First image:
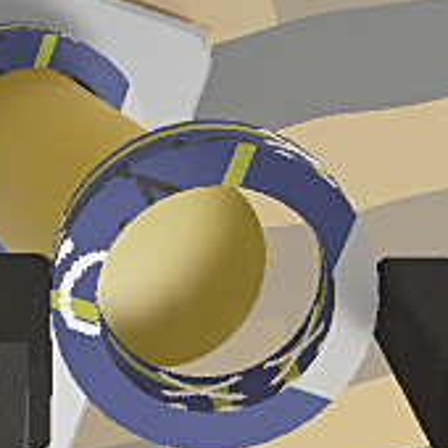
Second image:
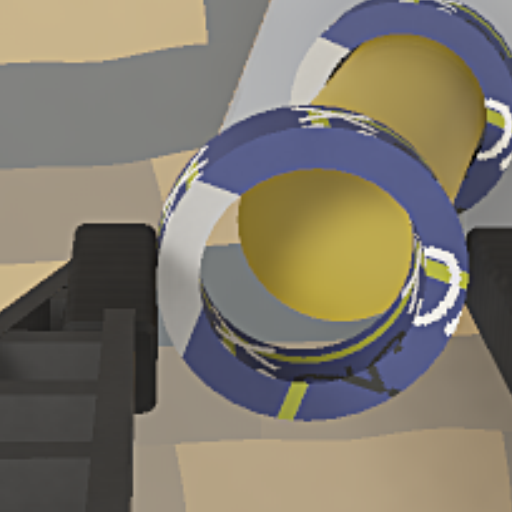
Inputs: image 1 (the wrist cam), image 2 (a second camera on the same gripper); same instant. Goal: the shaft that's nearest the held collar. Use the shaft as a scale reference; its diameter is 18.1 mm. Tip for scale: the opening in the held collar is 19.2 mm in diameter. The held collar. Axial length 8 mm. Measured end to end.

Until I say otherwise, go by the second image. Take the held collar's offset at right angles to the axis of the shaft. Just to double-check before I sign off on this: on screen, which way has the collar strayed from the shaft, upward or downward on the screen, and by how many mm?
Downward, 1 mm

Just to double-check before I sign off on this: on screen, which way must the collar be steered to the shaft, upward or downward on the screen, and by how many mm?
Upward, 1 mm

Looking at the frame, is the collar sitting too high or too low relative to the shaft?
Too low

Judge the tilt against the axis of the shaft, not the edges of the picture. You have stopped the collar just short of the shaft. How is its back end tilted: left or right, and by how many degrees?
Right, 17°

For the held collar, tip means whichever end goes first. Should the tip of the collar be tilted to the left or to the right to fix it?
The tip should be tilted to the right.

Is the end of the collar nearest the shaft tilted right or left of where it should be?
left

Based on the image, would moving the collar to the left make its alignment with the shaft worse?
Yes

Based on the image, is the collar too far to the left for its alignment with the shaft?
Yes
